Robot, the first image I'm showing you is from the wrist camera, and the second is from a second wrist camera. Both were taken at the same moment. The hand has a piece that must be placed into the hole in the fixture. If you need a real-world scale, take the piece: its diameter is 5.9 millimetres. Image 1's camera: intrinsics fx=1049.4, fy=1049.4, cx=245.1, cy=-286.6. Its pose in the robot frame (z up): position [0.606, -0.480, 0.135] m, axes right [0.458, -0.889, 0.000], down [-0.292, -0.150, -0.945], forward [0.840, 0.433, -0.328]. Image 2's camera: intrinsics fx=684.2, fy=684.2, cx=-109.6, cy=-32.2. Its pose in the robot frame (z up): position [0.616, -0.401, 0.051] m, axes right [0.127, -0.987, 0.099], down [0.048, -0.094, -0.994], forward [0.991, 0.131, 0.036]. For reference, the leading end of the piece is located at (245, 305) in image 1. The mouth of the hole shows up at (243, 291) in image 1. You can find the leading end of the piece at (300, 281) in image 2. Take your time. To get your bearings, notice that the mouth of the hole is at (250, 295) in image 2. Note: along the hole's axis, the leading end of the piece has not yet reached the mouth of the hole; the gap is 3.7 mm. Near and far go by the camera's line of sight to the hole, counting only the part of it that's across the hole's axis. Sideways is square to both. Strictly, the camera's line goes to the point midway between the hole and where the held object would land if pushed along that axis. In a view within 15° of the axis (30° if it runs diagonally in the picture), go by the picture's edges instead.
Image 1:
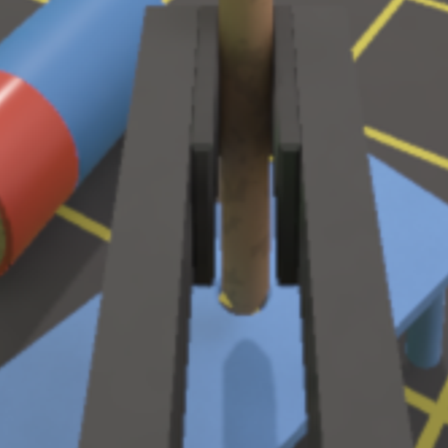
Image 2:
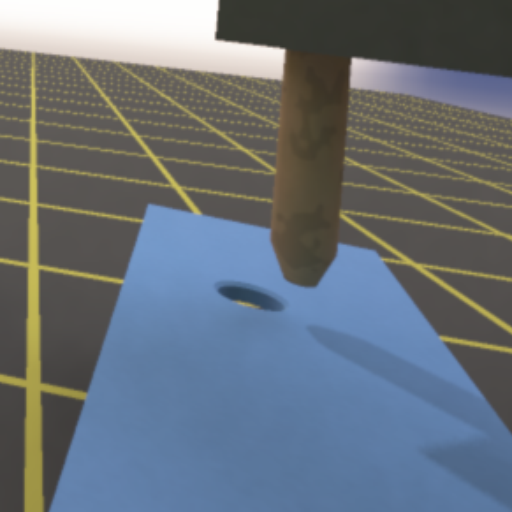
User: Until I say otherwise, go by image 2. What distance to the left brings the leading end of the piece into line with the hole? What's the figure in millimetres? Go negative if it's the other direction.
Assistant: 4.4
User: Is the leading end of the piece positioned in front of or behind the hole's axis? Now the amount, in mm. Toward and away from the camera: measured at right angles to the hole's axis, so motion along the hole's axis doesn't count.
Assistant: 3.2 mm in front
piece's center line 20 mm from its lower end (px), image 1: (245, 173)
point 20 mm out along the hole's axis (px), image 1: (243, 164)
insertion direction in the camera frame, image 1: [0.00, 0.94, 0.33]
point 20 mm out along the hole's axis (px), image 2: (265, 111)
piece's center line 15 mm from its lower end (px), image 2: (311, 134)
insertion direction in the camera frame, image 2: [-0.10, 0.99, -0.04]
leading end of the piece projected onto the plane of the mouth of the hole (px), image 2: (297, 318)
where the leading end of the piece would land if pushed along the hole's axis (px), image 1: (245, 329)
